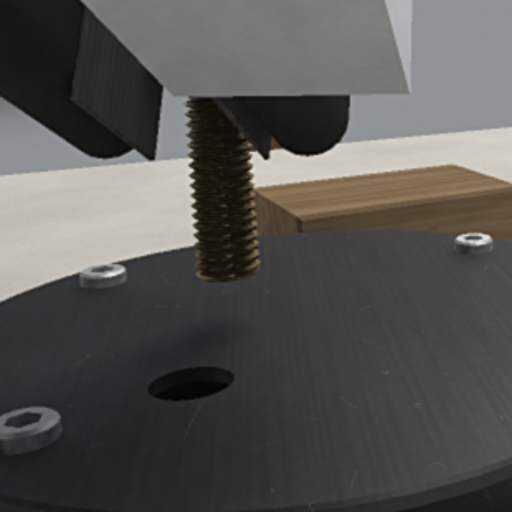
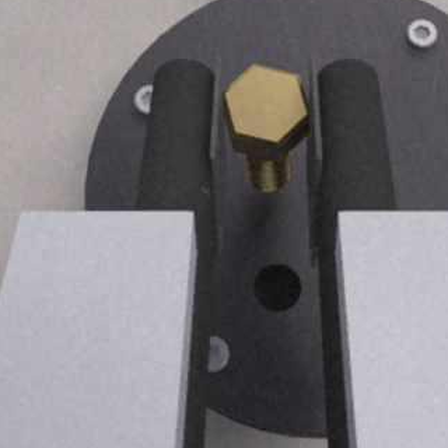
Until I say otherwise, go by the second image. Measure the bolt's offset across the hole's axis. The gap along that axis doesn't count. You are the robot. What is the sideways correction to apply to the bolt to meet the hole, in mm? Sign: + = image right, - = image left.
+1.5 mm

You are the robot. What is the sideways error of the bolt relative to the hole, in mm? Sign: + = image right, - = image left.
-1.5 mm

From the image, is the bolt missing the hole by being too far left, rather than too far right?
Yes

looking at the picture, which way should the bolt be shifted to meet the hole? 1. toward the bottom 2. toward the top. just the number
1
